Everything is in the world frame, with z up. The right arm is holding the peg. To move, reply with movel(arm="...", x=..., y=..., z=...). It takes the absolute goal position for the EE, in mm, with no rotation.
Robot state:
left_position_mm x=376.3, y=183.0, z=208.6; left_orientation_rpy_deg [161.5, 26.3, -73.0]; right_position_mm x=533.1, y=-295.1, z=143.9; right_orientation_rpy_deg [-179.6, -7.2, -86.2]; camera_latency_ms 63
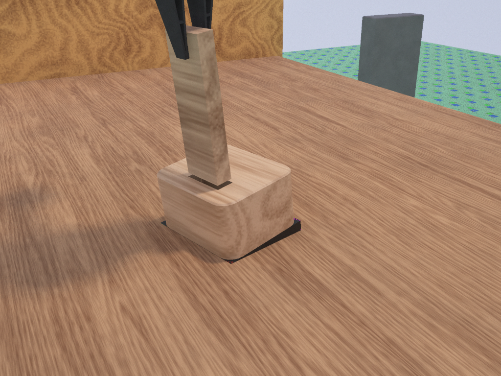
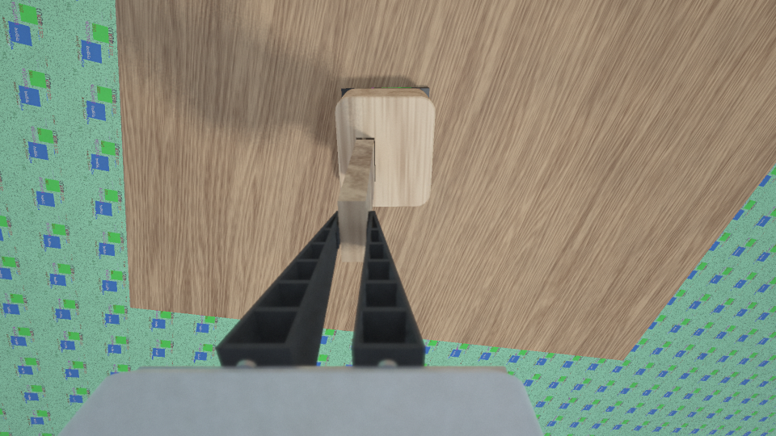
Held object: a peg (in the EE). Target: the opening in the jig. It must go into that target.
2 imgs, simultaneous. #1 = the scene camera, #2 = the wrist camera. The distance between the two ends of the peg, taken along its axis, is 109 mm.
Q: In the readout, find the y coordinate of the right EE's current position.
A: -295.1 mm
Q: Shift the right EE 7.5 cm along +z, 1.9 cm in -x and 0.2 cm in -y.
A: movel(arm="right", x=514.1, y=-297.1, z=218.9)
